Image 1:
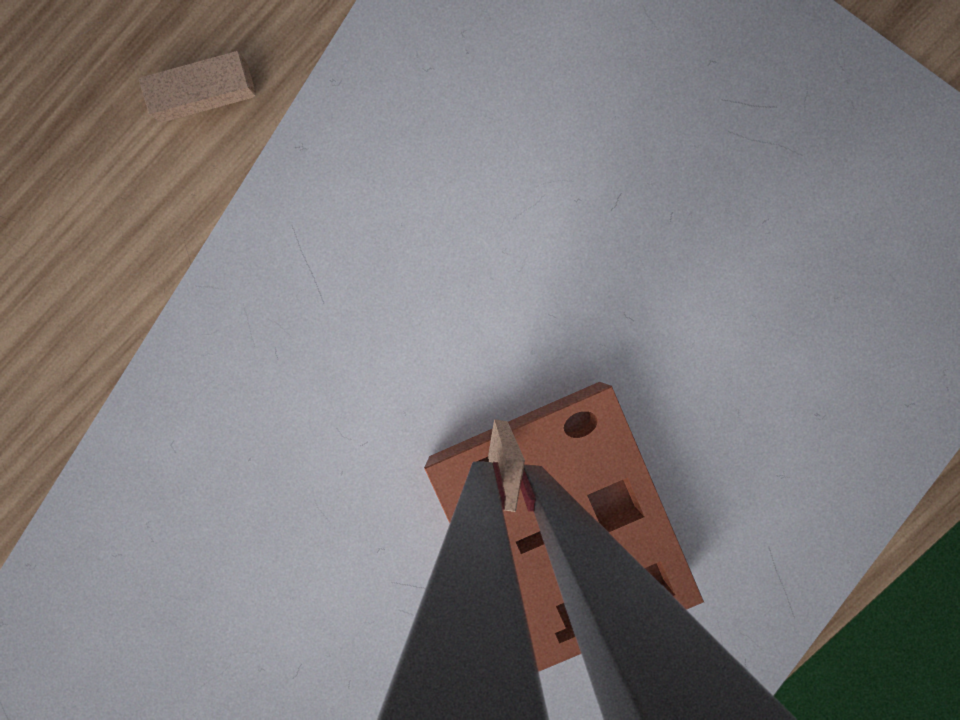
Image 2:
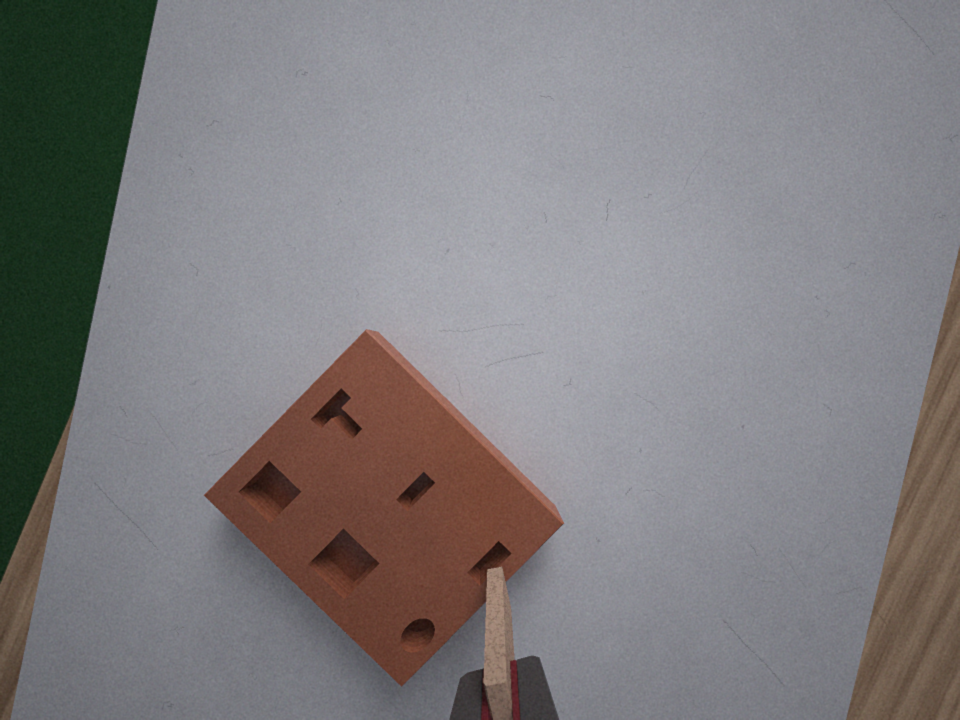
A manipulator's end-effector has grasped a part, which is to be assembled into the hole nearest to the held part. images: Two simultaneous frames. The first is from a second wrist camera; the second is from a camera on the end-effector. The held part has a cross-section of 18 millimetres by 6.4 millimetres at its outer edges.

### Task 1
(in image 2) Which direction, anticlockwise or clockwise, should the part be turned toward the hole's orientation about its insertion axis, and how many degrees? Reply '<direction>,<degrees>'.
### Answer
clockwise,56.8

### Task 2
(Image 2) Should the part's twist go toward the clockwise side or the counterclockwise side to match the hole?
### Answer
clockwise

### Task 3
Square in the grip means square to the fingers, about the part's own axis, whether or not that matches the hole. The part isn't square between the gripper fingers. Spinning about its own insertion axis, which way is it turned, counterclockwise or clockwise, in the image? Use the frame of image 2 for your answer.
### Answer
clockwise

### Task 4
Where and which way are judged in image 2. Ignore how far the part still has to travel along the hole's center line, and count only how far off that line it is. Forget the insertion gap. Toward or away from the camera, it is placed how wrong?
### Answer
Too far away from the camera

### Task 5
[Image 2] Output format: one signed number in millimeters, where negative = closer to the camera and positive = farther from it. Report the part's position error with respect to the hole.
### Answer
10.7

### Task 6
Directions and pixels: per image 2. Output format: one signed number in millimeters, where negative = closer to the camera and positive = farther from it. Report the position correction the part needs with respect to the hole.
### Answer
-10.7

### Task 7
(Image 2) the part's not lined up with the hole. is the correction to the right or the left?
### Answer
to the left

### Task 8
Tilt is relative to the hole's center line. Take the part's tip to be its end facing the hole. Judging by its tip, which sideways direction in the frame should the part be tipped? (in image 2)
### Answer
Left

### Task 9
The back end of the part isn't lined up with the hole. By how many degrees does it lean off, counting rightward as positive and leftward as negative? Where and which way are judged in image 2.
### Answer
-2.4°
